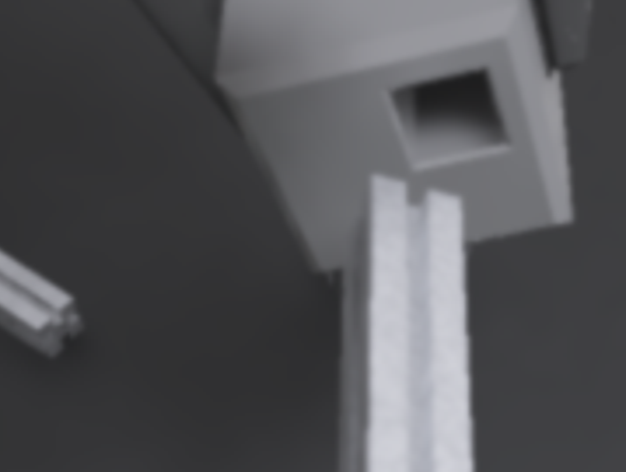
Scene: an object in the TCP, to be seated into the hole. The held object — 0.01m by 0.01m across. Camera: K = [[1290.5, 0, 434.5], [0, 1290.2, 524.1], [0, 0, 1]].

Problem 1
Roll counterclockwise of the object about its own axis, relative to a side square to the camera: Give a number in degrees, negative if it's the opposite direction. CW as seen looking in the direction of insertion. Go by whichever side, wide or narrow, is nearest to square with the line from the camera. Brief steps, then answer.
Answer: Across its tip, its midline runs from [358, 208] to [443, 230]
Square to the camera, that would run from [356, 219] to [446, 219]
So it's rolled about 20° clockwise
=> -20
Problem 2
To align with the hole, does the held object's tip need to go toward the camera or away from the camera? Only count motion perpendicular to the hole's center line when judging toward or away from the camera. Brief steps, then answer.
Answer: Tip at [401, 219], hole at [448, 120]
Gap along the axis ≈ 9.3 mm
Pushed straight in, it lands at [402, 161]
Its miss has a component of 40.9 px away from the camera
Scale that way ≈ 6.96 px/mm
Offset = 40.9 / 6.96 = 5.9 mm
=> Toward
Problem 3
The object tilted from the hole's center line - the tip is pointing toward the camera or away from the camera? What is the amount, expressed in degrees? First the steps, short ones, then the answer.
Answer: Tip at [401, 219]
30 mm back along its center line: [402, 431]
If it were straight, that would be at [400, 437]
The difference has a component of 5.7 px toward the camera
At about 6.07 px/mm, that's 5.7 / 6.07 = 0.9 mm
Its back end leans asin(0.9 / 30) = 2° that way, so its tip points away from the camera
=> 2 degrees away
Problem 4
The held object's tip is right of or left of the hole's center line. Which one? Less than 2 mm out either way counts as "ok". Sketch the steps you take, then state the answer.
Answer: Tip at [401, 219], hole at [448, 120]
Gap along the axis ≈ 9.3 mm
Pushed straight in, it lands at [402, 161]
Its miss has a component of 46.7 px left
Scale that way ≈ 8.84 px/mm
Offset = 46.7 / 8.84 = 5.3 mm
=> Left
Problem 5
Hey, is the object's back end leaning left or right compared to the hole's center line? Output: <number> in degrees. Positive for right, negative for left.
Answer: 1
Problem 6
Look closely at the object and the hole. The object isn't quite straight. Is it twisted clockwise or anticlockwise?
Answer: clockwise
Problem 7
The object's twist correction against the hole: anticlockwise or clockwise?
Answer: The twist correction is anticlockwise.
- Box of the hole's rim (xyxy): [387, 70, 507, 167]
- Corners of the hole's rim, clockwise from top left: [387, 92], [485, 70], [507, 147], [415, 167]
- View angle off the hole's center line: 40 degrees
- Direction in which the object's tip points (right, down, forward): [-0.02, -0.83, 0.56]
